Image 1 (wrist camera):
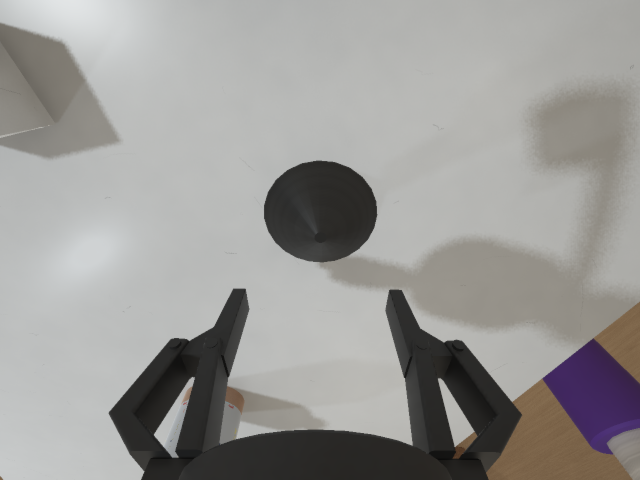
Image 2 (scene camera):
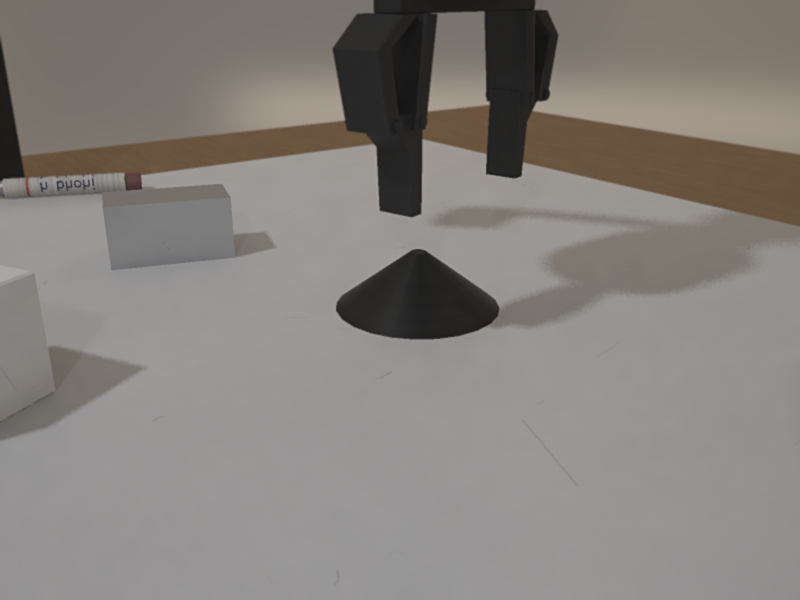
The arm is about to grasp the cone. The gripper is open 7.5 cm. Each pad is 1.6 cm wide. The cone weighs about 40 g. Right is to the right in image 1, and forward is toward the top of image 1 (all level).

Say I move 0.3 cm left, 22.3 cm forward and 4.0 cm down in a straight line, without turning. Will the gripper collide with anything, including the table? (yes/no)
yes
